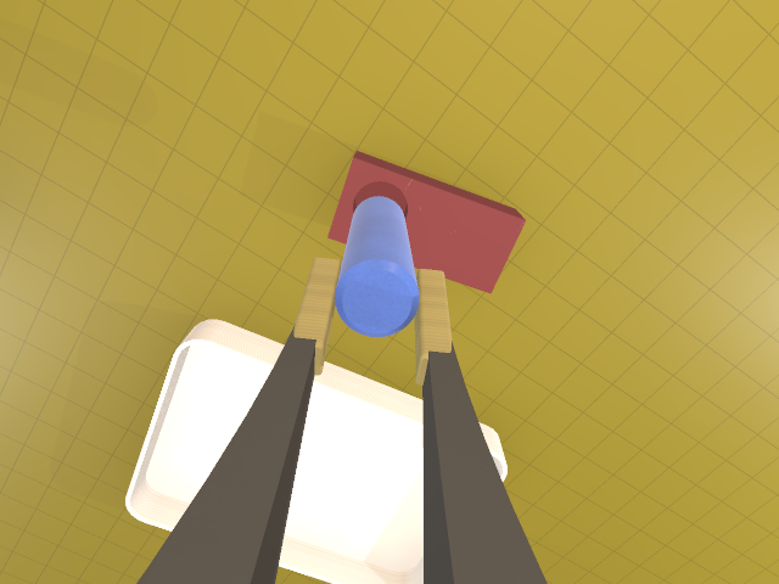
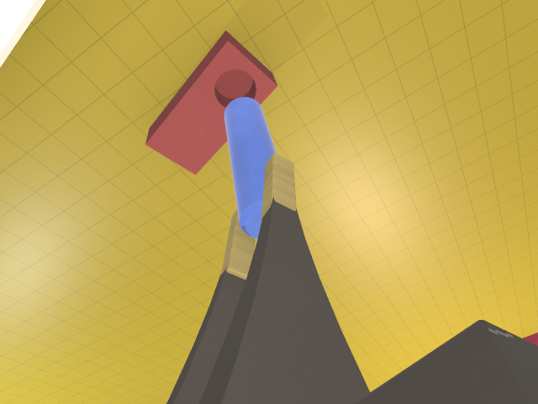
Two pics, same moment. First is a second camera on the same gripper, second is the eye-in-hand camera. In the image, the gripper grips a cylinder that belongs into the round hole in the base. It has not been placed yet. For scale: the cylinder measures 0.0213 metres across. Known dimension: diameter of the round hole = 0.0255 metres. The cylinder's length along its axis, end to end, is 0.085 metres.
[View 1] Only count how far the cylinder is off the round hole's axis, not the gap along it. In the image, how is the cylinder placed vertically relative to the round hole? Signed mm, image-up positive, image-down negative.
+2 mm
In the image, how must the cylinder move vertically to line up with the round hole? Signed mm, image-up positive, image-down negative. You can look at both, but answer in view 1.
-2 mm
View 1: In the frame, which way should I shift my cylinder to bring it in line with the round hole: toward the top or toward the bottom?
bottom
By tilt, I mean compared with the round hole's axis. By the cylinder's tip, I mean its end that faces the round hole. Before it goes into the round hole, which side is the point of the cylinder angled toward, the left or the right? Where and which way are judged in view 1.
It's angled toward the left.
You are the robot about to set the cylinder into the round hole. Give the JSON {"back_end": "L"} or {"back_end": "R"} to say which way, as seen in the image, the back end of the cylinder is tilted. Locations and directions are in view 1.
{"back_end": "R"}
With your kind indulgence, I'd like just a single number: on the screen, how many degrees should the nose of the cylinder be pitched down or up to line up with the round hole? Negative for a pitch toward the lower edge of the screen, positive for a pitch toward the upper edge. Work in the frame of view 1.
+2°
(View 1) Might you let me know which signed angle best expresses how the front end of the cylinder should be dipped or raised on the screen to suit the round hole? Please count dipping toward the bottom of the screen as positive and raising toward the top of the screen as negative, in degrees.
-2°
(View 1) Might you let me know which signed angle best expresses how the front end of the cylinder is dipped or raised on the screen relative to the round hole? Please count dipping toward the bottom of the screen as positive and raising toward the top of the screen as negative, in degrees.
+2°
